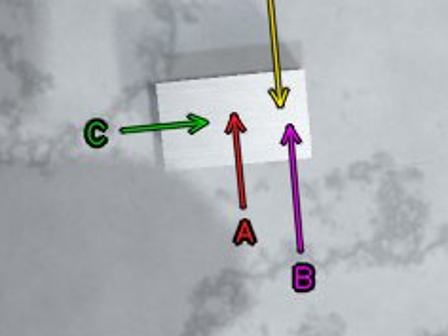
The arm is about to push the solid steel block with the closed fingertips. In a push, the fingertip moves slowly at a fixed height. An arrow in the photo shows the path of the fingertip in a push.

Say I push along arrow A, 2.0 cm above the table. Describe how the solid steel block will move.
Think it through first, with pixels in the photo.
The push goes from (243, 206) to (234, 115).
In the photo, it goes mostly up.
The center of mass is at (235, 117).
The push's line passes through the center of mass.
Pushing up, through the center of mass, slides it with almost no turn.
Answer: It slides along with almost no turn.
